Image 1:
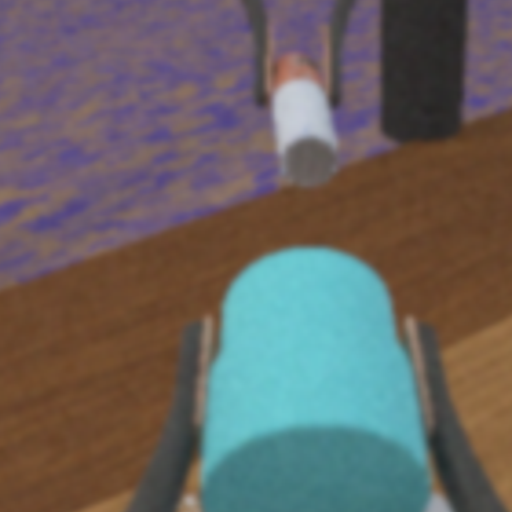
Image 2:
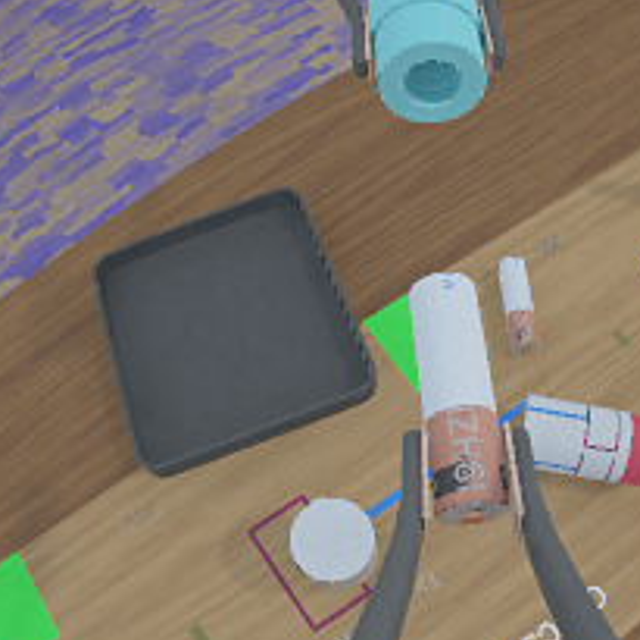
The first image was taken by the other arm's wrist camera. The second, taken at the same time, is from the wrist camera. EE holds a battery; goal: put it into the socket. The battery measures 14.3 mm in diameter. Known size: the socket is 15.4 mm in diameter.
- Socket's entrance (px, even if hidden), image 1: x=307, y=316
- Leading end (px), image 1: x=309, y=161
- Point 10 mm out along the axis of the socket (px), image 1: x=305, y=281
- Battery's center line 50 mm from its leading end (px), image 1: x=294, y=74
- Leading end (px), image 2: x=441, y=291
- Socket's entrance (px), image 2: x=432, y=84
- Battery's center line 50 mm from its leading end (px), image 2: x=473, y=514
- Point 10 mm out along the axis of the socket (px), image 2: x=435, y=109
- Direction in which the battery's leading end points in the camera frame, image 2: [-0.08, -0.88, 0.47]
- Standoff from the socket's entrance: 63 mm
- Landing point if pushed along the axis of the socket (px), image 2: x=420, y=96
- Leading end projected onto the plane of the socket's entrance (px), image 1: x=324, y=334

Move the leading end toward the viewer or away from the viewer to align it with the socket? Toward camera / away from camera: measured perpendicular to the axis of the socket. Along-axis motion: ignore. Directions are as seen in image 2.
Toward

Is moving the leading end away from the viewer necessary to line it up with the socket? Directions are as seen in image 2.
No

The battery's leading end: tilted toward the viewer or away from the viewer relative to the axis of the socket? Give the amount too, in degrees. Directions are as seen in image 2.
Away, 1°

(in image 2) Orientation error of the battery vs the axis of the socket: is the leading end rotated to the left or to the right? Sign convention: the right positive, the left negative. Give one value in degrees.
-2

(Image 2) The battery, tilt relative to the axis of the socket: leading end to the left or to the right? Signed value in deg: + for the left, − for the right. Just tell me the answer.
2

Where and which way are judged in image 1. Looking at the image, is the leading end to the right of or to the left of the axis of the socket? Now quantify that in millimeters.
Right, 3 mm

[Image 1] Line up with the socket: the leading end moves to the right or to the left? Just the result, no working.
Left
